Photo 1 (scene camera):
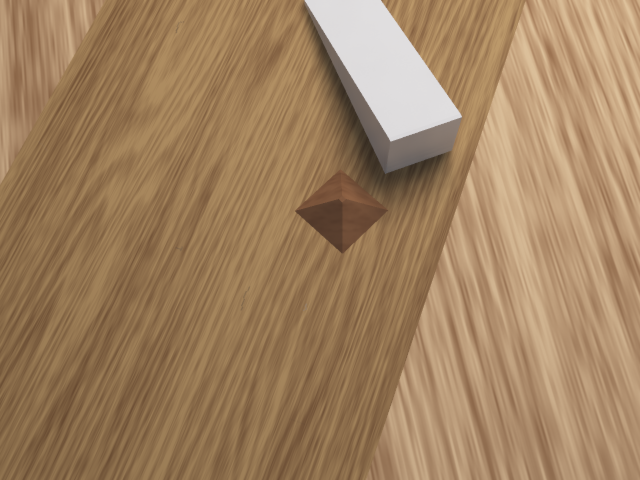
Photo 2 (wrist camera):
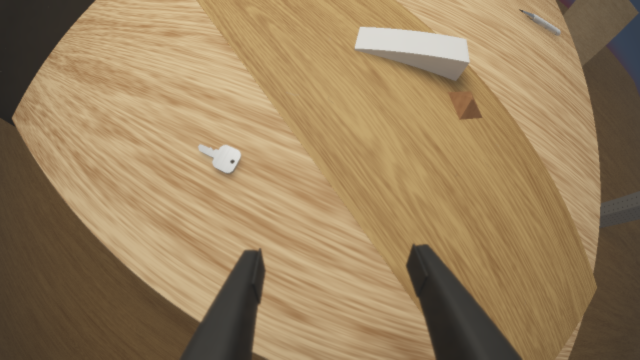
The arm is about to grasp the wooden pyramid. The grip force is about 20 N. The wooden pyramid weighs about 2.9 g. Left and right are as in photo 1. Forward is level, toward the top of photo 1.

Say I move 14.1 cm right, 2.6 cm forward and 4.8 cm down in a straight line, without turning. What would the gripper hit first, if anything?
Nothing
